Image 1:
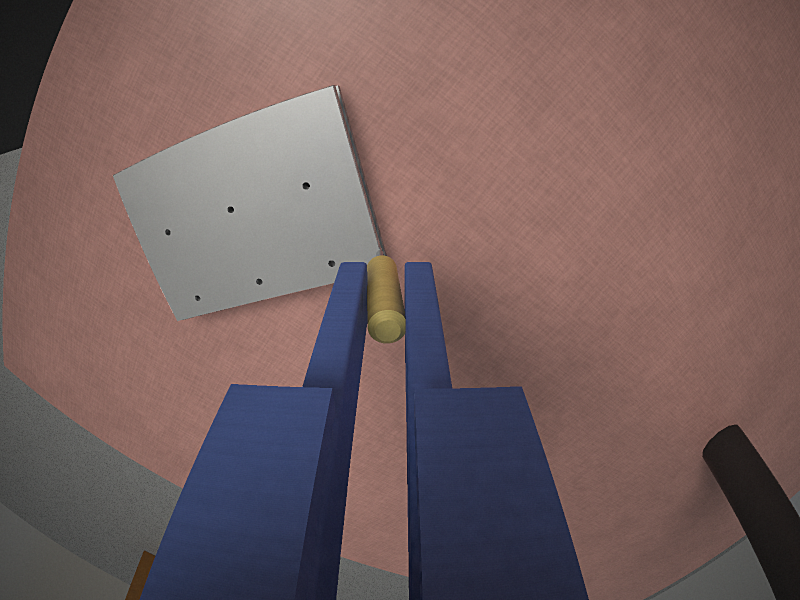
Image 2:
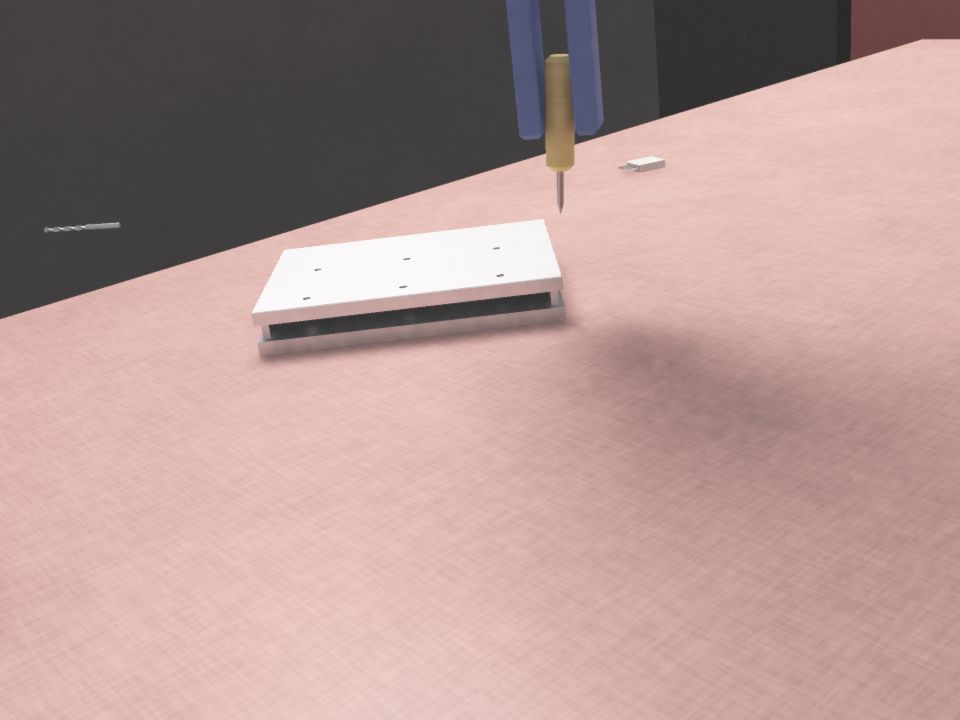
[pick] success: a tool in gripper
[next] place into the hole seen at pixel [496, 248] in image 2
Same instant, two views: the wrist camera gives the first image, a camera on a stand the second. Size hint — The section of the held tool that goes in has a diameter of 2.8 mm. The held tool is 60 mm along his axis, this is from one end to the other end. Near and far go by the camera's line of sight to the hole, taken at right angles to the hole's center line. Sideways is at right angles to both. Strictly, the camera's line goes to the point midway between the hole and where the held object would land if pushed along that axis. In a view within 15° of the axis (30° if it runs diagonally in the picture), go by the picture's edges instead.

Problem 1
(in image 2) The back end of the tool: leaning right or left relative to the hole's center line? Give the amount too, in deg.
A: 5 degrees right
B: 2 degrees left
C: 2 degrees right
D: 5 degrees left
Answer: A
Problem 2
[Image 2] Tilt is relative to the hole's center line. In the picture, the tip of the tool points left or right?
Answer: left
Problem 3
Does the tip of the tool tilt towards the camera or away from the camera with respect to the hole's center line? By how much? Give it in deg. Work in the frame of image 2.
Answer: 1 degree away
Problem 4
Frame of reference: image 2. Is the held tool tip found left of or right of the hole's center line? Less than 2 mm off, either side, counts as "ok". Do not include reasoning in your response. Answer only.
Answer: right
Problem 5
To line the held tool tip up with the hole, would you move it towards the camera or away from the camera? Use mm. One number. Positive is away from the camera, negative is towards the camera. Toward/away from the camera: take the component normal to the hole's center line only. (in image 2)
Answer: 29
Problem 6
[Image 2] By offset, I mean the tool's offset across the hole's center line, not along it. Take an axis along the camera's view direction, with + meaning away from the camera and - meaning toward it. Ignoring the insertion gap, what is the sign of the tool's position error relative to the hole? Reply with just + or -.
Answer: -
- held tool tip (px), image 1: (379, 249)
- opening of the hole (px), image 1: (306, 185)
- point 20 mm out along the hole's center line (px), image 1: (295, 197)
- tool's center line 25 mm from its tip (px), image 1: (382, 275)
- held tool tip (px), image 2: (560, 214)
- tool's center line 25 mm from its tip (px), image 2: (560, 150)
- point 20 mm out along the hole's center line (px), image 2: (491, 202)
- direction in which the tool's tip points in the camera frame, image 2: [0.04, 0.92, 0.39]
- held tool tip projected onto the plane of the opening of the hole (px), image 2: (564, 261)
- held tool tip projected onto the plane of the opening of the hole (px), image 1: (381, 233)
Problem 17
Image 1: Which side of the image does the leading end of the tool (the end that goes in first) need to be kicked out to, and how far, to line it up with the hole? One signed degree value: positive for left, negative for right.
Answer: -4°
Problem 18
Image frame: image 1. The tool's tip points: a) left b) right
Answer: a
